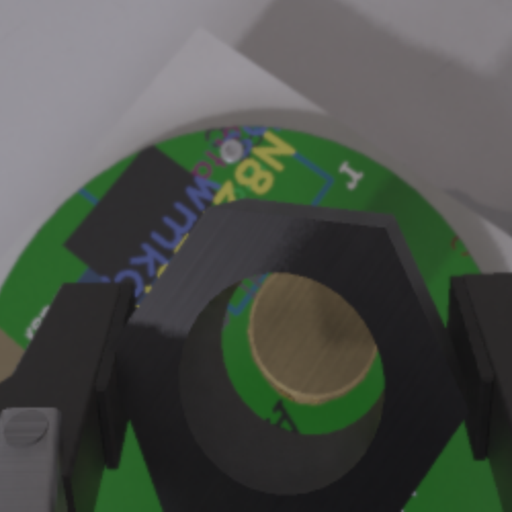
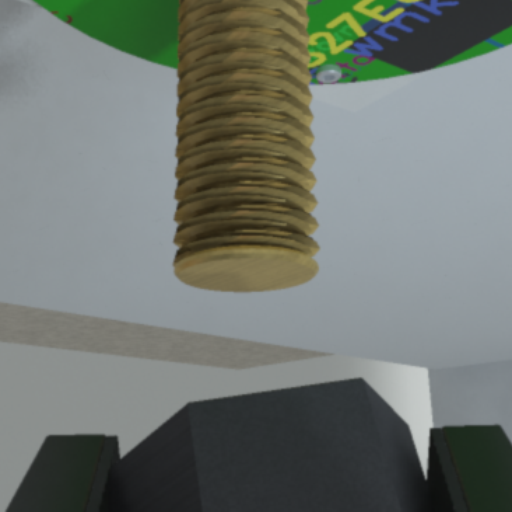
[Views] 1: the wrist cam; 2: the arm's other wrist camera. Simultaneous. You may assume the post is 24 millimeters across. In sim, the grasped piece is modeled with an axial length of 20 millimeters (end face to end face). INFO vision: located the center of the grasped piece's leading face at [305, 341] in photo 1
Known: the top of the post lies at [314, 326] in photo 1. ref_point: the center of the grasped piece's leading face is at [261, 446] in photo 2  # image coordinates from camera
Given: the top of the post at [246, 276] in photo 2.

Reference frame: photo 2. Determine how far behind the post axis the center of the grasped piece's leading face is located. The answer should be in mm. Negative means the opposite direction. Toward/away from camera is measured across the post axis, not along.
-4.5

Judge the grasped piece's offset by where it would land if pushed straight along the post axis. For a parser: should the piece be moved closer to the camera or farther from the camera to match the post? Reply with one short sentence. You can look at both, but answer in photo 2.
It should be moved farther from the camera.

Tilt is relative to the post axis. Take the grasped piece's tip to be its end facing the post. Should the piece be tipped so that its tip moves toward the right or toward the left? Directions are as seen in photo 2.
Its tip should move toward the right.

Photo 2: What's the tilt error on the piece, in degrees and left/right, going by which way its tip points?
10° left

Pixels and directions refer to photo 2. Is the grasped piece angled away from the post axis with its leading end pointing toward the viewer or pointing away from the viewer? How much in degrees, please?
17 degrees away

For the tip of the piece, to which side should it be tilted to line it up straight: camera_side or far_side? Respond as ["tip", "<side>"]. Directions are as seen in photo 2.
["tip", "camera_side"]

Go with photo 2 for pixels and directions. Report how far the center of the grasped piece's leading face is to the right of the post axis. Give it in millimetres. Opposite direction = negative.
1.8

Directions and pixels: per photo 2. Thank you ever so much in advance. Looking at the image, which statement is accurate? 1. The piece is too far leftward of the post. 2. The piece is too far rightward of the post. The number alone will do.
2
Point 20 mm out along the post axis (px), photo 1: [317, 313]
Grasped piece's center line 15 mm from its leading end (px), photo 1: [287, 369]
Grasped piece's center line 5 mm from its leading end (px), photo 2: [268, 481]
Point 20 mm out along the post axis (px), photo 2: [248, 407]
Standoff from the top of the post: 25.8 mm
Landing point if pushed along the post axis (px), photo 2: [258, 269]
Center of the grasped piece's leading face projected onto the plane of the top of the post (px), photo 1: [304, 353]

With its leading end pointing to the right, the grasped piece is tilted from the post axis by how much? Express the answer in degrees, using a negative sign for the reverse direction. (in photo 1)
10

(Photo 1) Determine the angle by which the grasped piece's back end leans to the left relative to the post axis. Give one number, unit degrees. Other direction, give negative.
10
